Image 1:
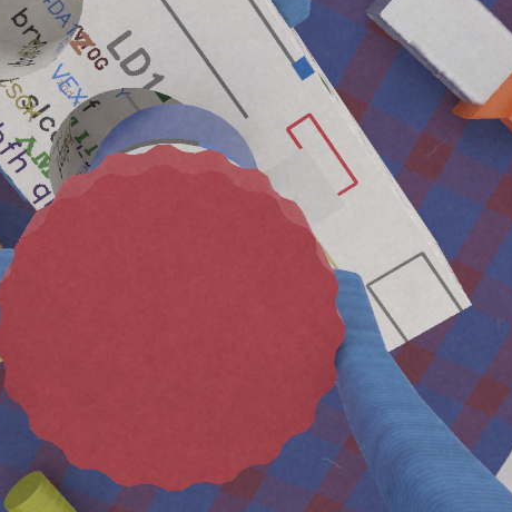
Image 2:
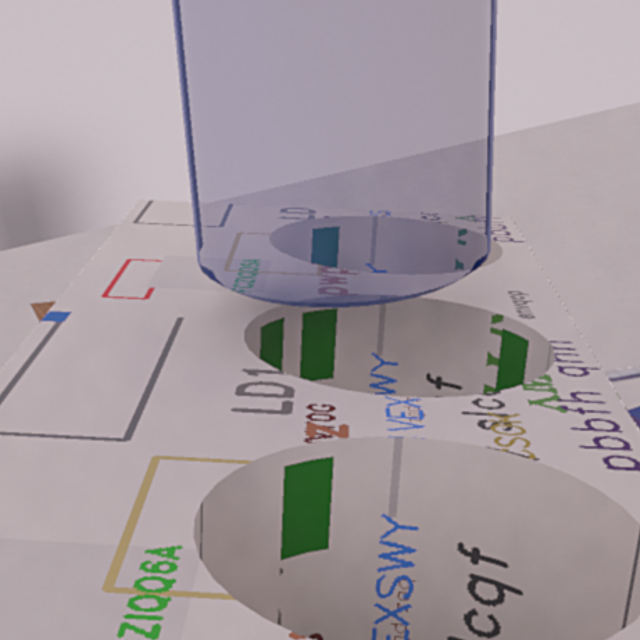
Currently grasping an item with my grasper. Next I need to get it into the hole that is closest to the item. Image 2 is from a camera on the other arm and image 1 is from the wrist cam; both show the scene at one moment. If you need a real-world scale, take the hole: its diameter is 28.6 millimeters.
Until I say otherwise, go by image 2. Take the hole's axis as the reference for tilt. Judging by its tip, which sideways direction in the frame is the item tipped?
Right

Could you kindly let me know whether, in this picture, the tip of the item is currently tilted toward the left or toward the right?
The tip is tilted toward the right.

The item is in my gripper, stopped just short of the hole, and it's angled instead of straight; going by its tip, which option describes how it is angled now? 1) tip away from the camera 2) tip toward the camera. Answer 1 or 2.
1

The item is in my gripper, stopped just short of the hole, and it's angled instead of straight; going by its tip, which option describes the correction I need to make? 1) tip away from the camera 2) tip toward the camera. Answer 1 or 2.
2

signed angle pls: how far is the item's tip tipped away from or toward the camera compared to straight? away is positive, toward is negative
+5°

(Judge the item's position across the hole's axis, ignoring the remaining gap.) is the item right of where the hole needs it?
no

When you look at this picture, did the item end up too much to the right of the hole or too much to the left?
left

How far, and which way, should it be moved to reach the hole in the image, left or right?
5.6 mm right

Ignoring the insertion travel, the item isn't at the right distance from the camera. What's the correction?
Bring it closer to the camera.

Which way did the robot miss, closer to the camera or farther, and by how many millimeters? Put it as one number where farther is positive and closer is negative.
+4.2 mm
